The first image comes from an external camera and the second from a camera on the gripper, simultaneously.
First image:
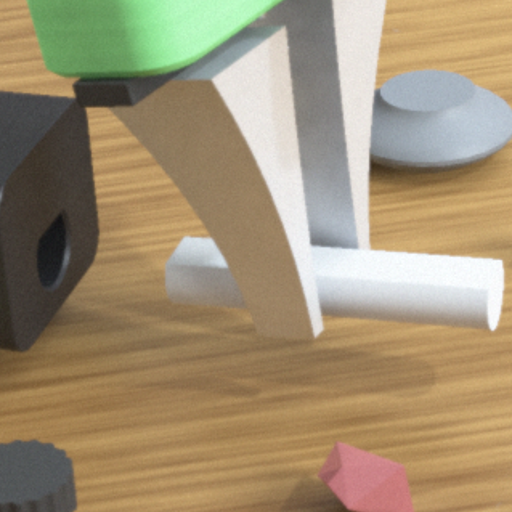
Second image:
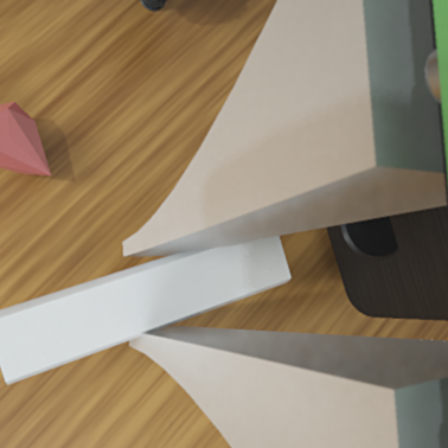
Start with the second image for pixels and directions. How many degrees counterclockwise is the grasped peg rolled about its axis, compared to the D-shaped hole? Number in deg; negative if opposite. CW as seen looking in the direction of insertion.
-2

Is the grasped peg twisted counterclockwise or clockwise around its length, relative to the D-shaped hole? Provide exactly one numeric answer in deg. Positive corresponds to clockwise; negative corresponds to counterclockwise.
2

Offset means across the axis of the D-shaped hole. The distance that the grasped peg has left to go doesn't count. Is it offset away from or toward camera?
Away

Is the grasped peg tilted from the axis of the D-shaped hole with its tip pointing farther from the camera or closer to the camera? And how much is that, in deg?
farther, 2°

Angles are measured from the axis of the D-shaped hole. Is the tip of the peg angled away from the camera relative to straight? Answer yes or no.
yes
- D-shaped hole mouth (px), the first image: (54, 248)
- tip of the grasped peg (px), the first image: (177, 267)
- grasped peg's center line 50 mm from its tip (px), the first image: (368, 283)
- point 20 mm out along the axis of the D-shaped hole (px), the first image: (126, 256)
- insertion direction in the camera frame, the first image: [-0.94, -0.12, 0.32]
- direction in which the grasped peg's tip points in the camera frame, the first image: [-0.94, -0.08, 0.32]
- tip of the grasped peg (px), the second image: (272, 254)
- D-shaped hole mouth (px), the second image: (369, 225)
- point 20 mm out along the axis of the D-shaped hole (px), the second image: (315, 243)
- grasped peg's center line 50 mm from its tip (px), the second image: (115, 308)
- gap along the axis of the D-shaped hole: 33.9 mm
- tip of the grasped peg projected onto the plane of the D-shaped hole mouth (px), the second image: (366, 224)
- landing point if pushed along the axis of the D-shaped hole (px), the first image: (53, 253)

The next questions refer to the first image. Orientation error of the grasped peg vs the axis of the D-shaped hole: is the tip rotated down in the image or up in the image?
down

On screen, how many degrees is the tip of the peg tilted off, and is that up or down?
2°, down
